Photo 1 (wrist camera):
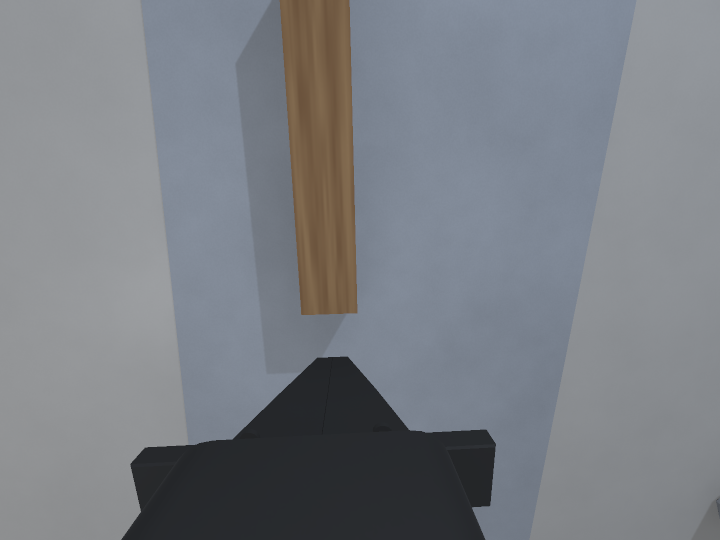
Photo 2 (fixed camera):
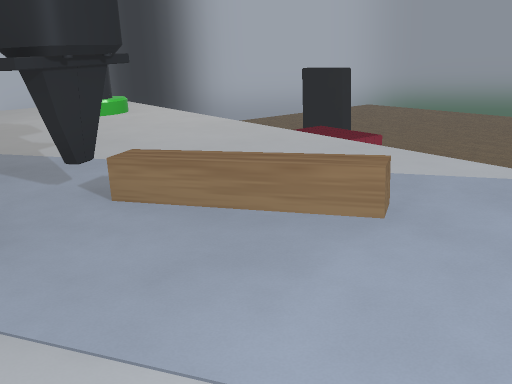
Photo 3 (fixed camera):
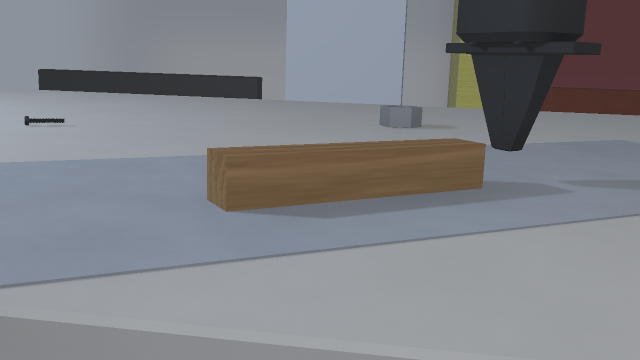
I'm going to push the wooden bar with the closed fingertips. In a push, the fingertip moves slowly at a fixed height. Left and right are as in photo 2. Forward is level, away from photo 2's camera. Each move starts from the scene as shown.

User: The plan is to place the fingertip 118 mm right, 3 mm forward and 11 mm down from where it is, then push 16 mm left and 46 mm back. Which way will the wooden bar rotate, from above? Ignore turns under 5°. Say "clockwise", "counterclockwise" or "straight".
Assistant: clockwise

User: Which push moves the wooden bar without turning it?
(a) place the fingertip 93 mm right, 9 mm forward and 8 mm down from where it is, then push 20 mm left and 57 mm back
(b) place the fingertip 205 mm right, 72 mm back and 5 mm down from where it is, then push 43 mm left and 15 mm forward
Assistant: (b)
